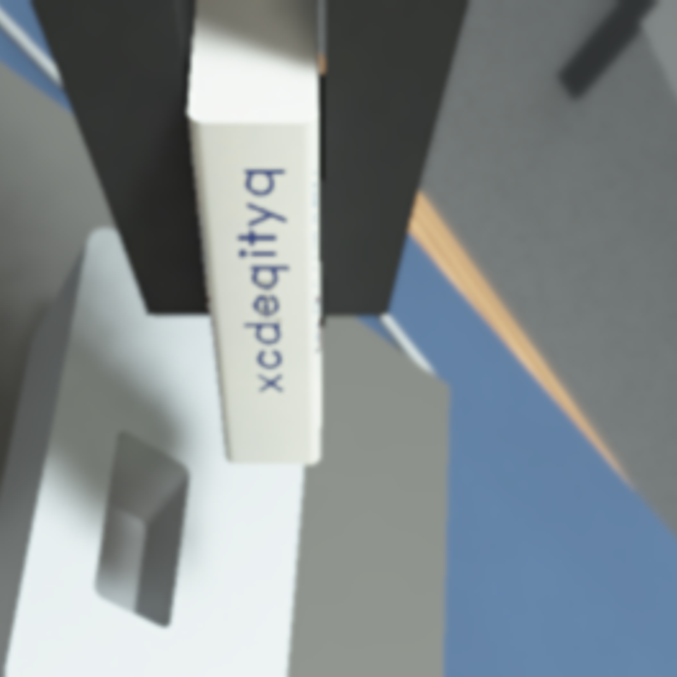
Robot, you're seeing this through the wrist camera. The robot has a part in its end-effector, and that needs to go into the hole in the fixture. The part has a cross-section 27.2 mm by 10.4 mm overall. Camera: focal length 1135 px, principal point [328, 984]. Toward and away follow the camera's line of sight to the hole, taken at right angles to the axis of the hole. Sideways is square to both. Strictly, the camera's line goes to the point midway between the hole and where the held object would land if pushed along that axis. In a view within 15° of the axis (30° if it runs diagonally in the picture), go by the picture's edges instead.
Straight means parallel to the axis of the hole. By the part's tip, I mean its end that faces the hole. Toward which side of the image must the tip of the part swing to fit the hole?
Left
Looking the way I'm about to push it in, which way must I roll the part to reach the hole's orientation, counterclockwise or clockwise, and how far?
Clockwise, 3°.
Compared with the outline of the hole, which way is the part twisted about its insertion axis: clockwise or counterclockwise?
It's twisted counterclockwise.
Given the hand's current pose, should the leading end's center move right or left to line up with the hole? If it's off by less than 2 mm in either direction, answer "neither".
neither
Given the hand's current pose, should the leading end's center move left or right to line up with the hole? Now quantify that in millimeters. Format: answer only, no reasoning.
0 mm
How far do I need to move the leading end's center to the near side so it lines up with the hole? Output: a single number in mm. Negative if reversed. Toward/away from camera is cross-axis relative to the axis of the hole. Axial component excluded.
0
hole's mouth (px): [144, 528]
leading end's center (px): [274, 372]
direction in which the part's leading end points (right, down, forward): [0.00, 0.37, 0.93]
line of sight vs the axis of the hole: 46 degrees
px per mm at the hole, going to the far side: 5.3
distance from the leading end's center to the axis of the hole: 0 mm
